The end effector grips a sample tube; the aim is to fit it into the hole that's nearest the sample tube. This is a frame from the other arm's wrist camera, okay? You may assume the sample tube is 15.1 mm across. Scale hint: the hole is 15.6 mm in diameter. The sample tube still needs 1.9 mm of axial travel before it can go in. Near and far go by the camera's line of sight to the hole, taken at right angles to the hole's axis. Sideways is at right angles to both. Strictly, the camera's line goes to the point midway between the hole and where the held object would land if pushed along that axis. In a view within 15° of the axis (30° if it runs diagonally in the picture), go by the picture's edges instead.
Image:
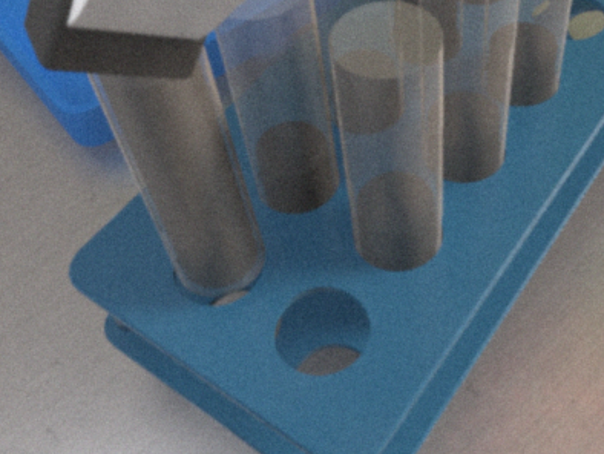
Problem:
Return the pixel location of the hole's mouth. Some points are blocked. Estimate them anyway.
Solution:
(218, 265)

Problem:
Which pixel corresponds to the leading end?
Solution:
(222, 261)

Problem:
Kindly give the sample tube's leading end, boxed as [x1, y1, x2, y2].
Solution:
[182, 229, 261, 295]

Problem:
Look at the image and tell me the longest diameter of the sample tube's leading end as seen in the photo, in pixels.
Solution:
82

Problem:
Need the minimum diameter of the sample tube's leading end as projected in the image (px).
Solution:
63

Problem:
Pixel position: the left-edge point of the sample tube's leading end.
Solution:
(183, 276)

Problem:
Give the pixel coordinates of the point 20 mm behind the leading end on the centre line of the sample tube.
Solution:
(193, 184)

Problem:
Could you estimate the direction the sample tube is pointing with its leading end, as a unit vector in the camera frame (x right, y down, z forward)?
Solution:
[0.11, 0.68, 0.72]

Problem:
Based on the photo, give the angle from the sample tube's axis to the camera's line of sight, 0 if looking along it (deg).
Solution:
38

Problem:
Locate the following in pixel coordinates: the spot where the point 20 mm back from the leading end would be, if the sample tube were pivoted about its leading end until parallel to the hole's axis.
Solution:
(196, 189)

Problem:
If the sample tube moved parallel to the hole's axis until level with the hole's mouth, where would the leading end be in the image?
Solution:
(224, 267)

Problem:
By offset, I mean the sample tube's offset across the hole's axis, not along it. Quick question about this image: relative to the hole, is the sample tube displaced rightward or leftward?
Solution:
It's displaced rightward.

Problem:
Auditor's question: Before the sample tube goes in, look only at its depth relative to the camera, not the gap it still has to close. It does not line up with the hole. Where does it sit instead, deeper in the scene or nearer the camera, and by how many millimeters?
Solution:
Nearer the camera, 0.8 mm

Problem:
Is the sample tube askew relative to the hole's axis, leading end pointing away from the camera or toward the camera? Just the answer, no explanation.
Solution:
toward

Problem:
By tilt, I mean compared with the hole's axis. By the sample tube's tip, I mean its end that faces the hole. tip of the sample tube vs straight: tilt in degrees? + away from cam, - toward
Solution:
-3°
